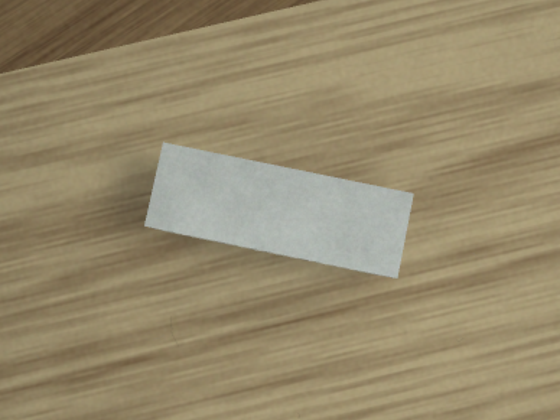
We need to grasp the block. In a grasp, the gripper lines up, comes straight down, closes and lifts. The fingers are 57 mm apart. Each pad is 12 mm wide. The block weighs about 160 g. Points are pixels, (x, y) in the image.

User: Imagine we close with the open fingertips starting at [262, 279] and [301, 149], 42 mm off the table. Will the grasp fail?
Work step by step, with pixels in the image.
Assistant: Way in: clear.
The fingers overlap it by 6 mm from their tips.
Width at the pads: 35 mm
Once gripped, the pads press on it about 5° from head-on.
Weight: about 160 g
Center of mass: [280, 214], 2 mm horizontally from the middle of where it's gripped
The pads can hold that.
Answer: No
